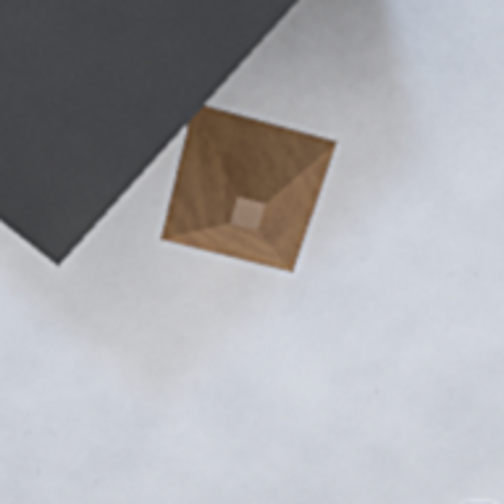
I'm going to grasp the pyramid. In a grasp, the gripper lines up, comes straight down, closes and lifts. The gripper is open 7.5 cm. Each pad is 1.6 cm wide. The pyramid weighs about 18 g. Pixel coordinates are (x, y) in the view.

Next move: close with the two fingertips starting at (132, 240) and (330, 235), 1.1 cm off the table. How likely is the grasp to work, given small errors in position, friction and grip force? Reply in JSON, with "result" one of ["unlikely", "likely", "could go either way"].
{"result": "unlikely"}
